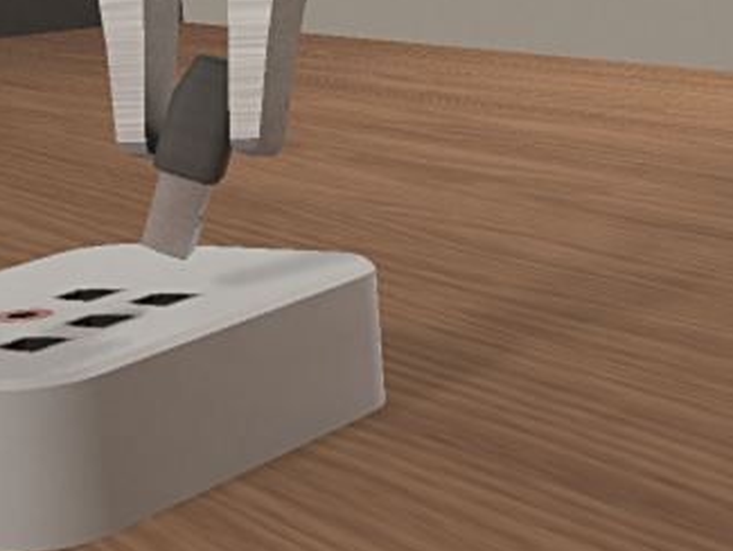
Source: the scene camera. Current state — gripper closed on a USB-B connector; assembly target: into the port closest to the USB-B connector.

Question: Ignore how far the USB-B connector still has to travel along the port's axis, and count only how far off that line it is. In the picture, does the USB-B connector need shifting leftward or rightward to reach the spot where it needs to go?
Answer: It needs shifting leftward.

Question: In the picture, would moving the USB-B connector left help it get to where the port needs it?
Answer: Yes

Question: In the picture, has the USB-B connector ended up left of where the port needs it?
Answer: No

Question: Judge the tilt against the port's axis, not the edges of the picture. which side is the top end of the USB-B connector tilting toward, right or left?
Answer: right

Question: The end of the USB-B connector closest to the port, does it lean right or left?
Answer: It leans left.
